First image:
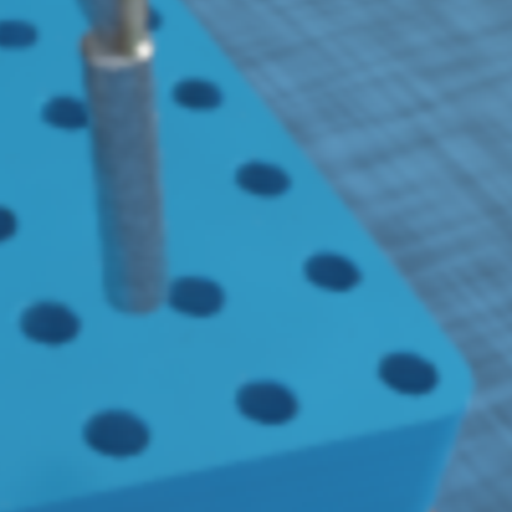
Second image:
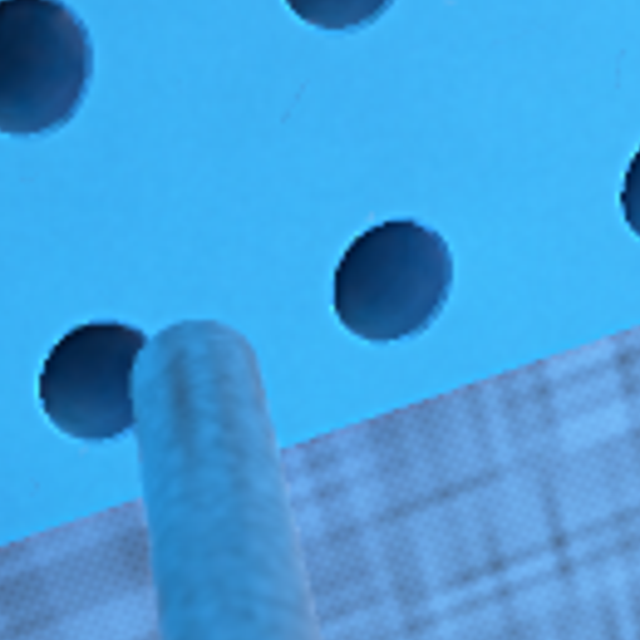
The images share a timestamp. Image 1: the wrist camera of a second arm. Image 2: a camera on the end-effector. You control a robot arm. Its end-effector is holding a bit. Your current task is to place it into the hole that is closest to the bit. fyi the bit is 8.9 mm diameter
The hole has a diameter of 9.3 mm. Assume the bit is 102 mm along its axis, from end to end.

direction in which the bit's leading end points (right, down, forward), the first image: [0.12, 0.56, 0.82]
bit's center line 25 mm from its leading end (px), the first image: (126,162)
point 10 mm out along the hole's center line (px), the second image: (134,428)
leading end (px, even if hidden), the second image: (194,376)
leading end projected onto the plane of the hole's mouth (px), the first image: (117,398)
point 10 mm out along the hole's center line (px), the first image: (126,378)
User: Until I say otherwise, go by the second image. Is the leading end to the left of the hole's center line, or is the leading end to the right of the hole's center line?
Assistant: right
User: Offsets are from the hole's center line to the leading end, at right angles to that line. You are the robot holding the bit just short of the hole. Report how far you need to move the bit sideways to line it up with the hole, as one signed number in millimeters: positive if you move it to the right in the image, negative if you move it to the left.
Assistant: -1.4 mm
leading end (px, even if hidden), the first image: (137,296)
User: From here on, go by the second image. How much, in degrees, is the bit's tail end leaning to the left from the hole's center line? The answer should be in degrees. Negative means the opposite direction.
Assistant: 13
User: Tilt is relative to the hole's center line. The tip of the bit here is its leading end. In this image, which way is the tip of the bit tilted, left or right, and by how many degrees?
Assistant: Right, 13 degrees
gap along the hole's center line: 19.0 mm
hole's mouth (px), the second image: (99,383)
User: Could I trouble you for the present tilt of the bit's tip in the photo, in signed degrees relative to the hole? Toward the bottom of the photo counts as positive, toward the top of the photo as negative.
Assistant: -5°
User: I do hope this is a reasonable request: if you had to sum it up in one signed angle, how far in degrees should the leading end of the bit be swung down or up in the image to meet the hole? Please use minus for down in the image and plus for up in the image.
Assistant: -5°
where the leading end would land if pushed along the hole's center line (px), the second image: (119,294)
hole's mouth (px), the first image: (115,431)
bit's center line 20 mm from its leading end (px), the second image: (217,512)
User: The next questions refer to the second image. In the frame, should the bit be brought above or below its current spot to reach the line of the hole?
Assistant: Below
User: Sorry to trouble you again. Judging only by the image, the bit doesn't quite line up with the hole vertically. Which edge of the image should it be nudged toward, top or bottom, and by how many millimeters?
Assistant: Bottom, 6.8 mm
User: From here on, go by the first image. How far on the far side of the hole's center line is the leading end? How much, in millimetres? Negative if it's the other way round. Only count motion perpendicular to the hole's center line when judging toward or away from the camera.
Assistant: 6.9
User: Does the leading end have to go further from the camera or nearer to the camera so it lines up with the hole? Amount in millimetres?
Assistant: 6.9 mm nearer
